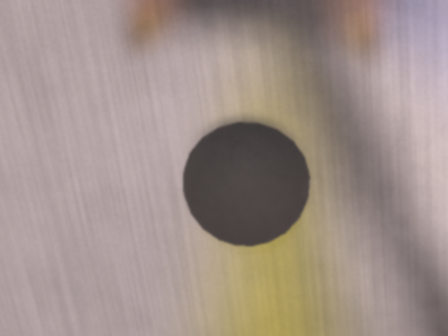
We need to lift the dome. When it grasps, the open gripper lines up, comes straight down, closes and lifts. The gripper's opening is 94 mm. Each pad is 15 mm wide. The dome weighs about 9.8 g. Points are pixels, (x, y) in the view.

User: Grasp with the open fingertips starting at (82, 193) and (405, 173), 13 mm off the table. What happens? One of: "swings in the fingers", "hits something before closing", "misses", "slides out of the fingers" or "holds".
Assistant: slides out of the fingers
